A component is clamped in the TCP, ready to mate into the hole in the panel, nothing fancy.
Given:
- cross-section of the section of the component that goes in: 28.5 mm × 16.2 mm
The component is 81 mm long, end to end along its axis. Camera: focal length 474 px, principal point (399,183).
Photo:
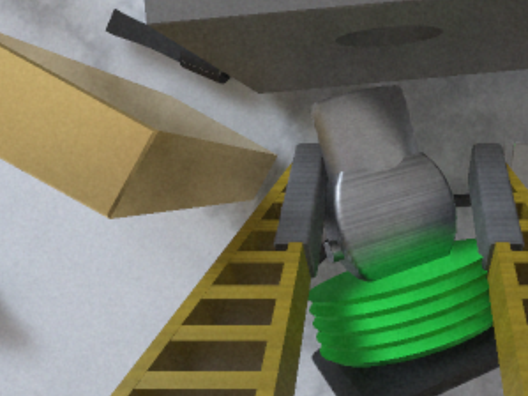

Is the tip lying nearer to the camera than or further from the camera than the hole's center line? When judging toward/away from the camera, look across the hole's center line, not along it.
Further
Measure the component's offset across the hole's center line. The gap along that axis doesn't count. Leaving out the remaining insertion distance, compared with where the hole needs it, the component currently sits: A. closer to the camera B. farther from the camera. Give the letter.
B
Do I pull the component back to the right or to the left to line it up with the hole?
right
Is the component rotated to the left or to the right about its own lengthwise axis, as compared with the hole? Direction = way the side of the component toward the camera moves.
Right
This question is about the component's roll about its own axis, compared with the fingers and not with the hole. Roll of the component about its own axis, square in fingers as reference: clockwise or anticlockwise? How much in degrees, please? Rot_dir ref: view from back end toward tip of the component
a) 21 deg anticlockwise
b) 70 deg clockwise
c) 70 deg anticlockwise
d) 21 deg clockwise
d
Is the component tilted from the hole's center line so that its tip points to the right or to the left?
Left
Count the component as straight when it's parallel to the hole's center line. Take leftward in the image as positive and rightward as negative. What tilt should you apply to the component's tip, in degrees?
-10°
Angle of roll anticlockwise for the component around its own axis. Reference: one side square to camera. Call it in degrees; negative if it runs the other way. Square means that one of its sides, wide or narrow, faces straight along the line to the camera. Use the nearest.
-19
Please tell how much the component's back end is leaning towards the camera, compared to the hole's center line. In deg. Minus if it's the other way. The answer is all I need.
+1
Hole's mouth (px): (389,36)
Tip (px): (356,96)
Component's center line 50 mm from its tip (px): (401,262)
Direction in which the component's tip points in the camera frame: [-0.26, -0.97, 0.00]
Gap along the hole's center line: 0.0128 m
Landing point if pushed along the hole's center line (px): (352,52)
